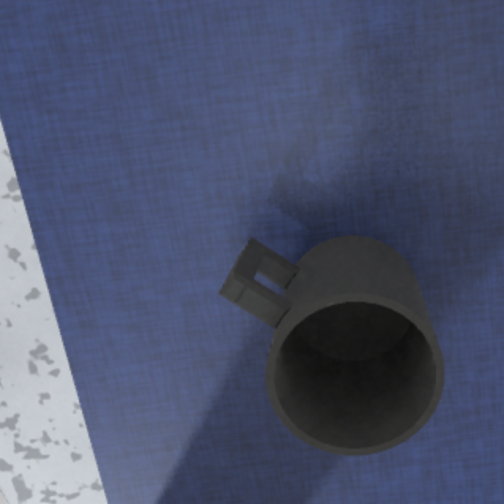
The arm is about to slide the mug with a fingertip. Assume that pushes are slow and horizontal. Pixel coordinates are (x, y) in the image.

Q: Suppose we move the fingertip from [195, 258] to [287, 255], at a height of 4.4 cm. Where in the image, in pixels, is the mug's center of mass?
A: [342, 322]

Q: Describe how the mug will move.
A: It slides, and turns clockwise by about 30° (seen from above).
